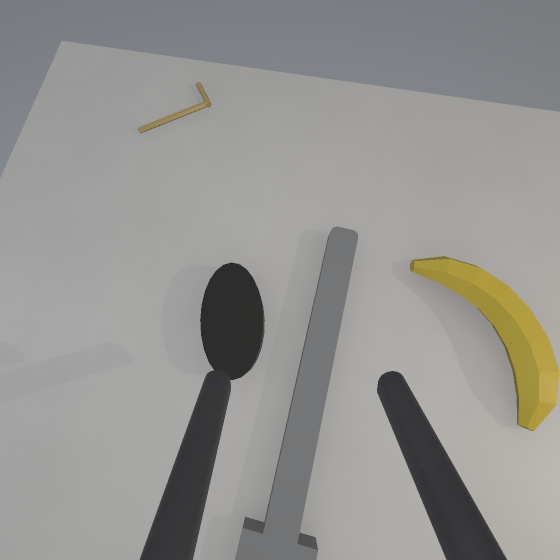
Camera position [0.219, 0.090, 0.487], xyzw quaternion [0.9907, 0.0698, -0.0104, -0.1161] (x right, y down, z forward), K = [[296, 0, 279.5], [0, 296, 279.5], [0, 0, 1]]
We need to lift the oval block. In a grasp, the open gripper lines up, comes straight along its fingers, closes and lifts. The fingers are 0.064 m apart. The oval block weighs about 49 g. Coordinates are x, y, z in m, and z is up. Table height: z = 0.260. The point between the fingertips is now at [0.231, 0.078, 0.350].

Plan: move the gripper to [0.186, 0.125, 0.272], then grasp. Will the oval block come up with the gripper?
Yes.

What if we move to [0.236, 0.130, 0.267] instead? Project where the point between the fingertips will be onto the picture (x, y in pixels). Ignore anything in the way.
[310, 299]

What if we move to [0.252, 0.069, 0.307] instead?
[334, 396]
